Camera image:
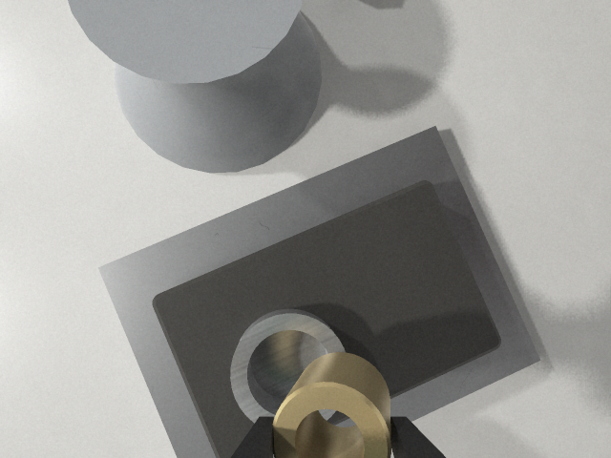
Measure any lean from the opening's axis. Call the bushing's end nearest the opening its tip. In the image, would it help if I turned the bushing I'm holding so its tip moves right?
No
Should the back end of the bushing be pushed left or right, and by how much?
Right, 15°
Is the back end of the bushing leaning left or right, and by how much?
Left, 15°
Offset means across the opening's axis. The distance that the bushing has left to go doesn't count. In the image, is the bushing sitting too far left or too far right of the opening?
Right
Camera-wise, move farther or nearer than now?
Nearer
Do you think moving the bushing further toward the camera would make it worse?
No
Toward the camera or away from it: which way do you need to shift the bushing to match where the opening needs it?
Toward
